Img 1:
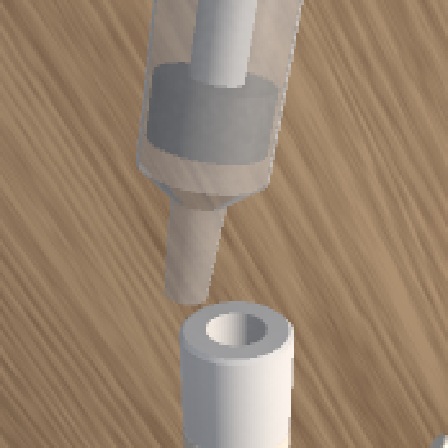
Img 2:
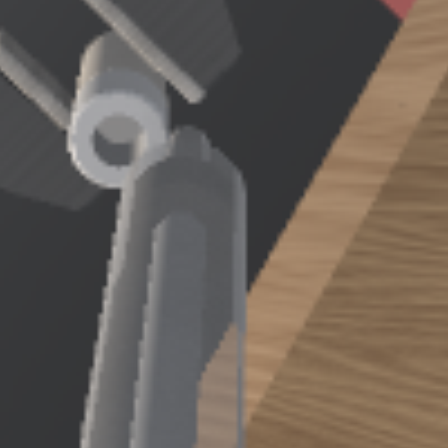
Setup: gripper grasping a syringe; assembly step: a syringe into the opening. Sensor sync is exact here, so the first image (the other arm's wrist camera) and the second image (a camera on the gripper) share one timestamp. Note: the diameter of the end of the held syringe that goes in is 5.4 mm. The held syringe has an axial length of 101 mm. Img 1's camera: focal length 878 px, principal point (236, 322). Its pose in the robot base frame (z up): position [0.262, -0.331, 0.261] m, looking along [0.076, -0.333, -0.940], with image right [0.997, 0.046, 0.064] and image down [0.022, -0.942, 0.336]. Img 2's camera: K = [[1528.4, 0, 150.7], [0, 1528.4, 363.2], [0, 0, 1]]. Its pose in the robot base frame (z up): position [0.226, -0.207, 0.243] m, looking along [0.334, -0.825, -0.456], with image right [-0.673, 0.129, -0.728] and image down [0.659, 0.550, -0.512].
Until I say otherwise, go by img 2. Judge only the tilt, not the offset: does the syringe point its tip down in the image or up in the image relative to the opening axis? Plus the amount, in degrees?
up, 9°

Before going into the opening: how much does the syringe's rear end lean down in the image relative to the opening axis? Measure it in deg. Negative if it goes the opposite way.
9

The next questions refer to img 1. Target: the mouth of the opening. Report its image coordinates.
(236, 329)

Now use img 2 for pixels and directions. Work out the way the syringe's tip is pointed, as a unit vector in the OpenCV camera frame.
[0.05, -0.53, 0.85]

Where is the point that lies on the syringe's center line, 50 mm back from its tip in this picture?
(167, 391)

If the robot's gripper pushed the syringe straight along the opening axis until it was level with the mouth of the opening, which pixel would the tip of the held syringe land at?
(188, 143)

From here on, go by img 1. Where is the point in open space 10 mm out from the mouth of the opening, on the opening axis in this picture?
(236, 236)

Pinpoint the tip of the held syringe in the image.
(185, 295)

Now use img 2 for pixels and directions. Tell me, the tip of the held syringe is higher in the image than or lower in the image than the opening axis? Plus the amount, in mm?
lower, 0.3 mm

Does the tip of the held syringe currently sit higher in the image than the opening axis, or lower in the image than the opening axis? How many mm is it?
lower, 0.3 mm

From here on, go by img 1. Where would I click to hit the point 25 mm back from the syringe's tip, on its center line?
(221, 44)

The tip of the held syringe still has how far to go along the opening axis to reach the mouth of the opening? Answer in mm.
0.5 mm

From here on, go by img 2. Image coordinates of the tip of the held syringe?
(188, 144)

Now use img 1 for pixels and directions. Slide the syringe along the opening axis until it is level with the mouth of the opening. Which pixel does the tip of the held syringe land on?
(185, 299)

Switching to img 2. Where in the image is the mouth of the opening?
(119, 140)

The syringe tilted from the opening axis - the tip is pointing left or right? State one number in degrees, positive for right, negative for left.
3

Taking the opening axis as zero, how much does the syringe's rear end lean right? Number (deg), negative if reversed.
-3

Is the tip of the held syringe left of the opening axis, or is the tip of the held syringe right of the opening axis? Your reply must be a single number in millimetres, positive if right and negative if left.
7.6

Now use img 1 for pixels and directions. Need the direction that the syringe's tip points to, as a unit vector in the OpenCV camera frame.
[-0.15, 0.87, 0.47]

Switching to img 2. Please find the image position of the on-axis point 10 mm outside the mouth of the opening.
(117, 164)

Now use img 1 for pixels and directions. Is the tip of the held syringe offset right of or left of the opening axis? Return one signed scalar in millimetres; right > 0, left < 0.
-5.0

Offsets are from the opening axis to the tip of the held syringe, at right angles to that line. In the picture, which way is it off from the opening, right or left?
left

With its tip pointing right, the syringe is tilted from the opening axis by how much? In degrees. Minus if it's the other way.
-9

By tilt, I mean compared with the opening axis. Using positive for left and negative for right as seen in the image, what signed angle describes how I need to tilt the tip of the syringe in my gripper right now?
-9°
